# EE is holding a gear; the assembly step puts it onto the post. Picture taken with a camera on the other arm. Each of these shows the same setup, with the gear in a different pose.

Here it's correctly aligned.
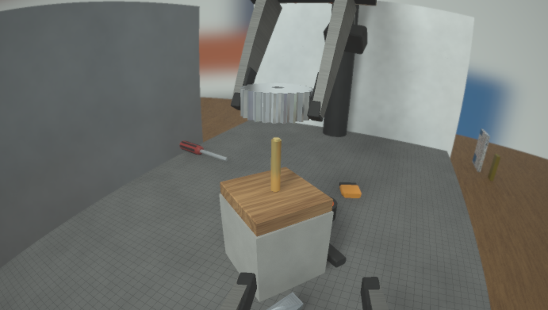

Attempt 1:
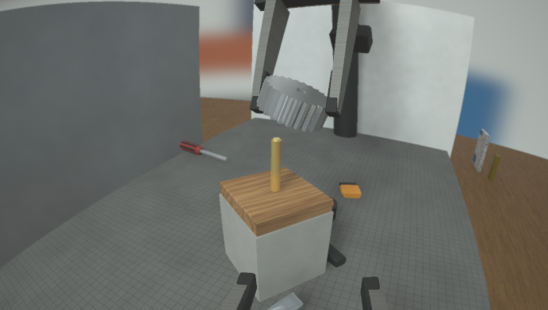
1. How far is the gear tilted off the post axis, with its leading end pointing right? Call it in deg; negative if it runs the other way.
-18

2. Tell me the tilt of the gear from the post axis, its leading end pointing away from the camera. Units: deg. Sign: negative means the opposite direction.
9

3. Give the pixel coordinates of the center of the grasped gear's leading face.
(290, 113)

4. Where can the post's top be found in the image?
(276, 138)

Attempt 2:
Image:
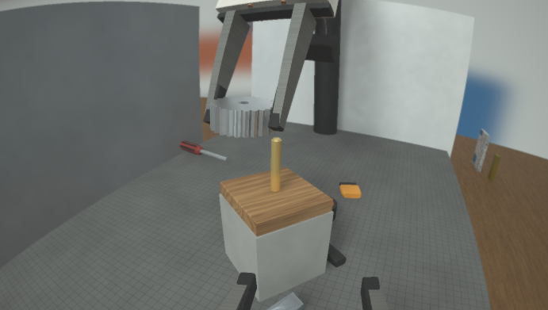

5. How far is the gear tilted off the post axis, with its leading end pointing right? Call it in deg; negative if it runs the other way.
-3

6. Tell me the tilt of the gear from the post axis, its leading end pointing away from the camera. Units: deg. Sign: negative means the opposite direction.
2

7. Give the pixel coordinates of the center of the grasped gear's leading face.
(243, 126)

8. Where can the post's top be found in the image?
(276, 138)

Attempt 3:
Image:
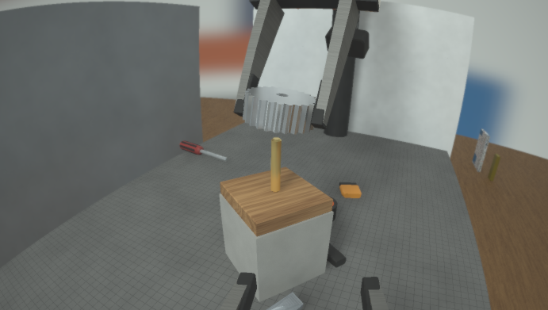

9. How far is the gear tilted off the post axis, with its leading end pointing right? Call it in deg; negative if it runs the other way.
-6

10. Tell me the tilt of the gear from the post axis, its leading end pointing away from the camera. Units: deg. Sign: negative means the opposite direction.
3

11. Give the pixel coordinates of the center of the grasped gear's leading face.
(278, 120)

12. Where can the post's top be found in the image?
(276, 138)

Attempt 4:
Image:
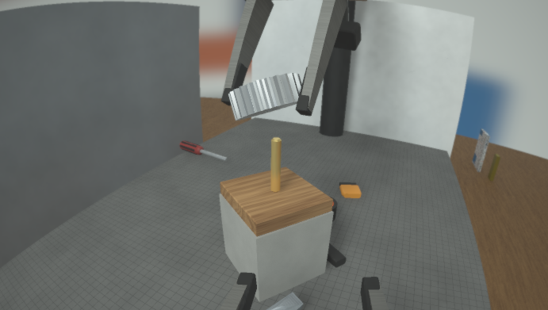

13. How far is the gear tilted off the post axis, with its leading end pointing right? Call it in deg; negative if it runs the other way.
17

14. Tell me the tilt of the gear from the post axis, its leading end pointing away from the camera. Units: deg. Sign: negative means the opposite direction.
-16

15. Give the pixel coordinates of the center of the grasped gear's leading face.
(270, 110)

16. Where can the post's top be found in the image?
(276, 138)

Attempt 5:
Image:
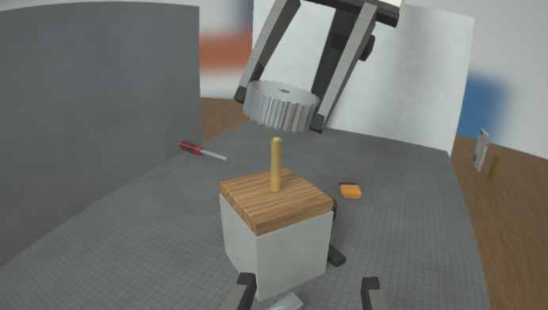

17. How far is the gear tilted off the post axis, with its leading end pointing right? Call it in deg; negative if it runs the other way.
-12

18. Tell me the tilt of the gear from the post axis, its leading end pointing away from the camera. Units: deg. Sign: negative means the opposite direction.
6

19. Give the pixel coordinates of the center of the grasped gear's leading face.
(278, 116)

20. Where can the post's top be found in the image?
(276, 138)

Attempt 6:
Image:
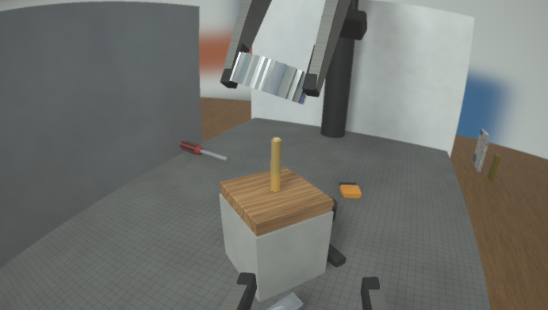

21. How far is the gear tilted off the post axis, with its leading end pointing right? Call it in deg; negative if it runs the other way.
-18

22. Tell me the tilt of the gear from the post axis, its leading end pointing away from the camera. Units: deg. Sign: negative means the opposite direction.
-8

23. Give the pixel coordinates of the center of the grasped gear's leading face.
(266, 91)

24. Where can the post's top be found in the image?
(276, 138)

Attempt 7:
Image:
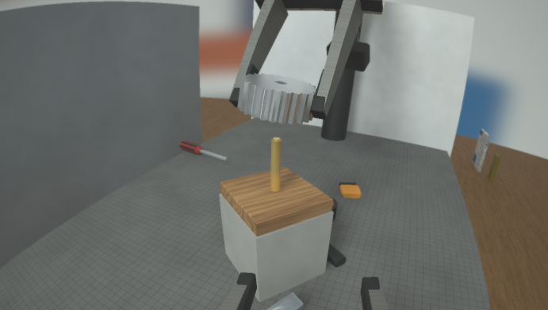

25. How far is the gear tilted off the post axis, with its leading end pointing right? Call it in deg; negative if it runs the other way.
-8

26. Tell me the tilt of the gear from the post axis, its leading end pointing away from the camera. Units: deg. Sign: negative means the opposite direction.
5

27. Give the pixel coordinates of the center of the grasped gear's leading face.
(275, 109)

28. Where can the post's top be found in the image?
(276, 138)
